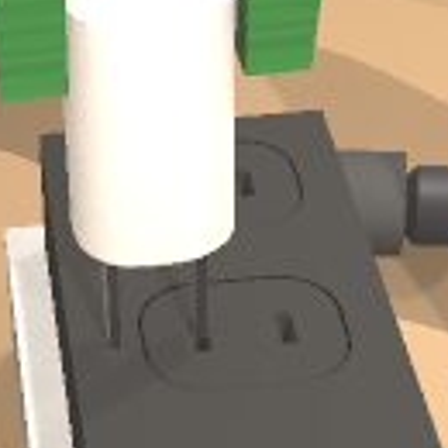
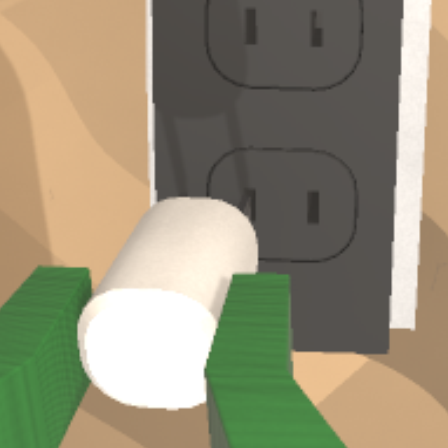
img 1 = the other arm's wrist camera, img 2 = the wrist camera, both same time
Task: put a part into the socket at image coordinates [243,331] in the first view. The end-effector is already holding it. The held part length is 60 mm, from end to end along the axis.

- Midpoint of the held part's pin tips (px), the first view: [155, 330]
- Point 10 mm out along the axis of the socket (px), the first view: [245, 278]
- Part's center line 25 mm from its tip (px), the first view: [151, 194]
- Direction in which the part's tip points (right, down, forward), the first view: [0.08, 0.75, 0.66]
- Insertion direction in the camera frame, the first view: [0.06, 0.75, 0.66]
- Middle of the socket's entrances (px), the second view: [281, 206]
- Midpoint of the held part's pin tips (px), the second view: [215, 208]
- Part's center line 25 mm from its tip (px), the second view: [192, 259]
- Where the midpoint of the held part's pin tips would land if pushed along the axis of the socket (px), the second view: [217, 205]
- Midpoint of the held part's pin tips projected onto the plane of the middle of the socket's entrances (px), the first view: [155, 340]
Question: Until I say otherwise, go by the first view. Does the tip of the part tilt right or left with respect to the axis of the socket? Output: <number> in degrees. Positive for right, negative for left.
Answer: 1
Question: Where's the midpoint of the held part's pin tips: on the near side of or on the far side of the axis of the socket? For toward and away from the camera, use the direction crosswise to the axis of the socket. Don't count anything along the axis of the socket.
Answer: Near side
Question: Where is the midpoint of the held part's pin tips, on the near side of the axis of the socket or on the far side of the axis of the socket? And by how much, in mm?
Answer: 2.4 mm to the near side
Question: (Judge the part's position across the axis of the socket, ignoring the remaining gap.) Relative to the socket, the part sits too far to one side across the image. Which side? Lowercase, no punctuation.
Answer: left
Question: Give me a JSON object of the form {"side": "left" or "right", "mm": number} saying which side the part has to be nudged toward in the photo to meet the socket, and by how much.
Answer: {"side": "right", "mm": 12.9}
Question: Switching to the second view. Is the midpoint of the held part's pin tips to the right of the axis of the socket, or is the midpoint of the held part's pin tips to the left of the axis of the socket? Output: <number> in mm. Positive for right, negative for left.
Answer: -12.4
